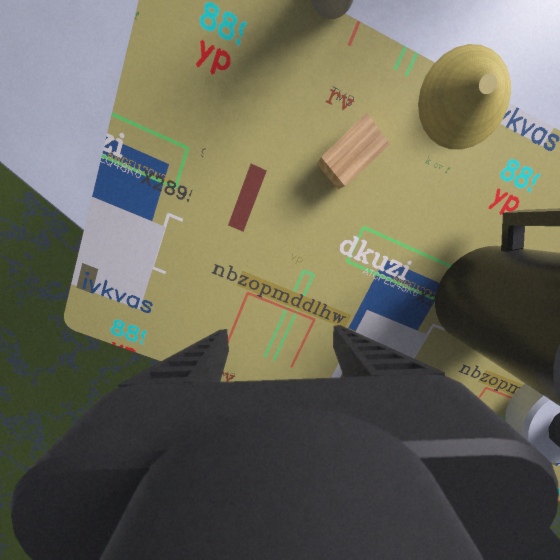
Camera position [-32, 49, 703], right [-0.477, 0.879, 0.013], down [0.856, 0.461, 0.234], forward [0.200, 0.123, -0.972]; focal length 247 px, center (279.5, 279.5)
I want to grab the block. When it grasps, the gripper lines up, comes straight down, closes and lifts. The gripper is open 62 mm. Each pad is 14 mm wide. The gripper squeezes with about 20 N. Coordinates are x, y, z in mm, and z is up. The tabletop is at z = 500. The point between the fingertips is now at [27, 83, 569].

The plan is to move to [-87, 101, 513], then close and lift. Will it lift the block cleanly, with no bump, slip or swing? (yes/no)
no

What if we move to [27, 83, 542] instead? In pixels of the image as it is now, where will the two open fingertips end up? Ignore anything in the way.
[235, 321] and [324, 318]

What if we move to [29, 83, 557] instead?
[230, 333] and [326, 330]
